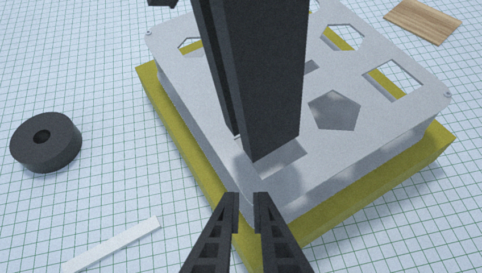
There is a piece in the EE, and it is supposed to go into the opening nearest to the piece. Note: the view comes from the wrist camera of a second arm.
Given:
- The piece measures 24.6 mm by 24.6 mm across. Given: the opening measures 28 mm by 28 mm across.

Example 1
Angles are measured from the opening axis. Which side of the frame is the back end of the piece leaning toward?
Left
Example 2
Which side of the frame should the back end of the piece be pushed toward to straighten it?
Right
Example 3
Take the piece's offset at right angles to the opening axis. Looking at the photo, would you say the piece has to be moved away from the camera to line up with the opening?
Yes
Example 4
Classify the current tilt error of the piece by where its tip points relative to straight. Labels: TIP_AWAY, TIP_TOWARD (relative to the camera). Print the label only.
TIP_AWAY
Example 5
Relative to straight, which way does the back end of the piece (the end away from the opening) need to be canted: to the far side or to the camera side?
Far side
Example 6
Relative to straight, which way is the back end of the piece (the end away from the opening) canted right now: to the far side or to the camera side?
Camera side
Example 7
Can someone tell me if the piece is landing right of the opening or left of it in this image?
It's landing left of it.
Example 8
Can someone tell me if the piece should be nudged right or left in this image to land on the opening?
It should be nudged right.
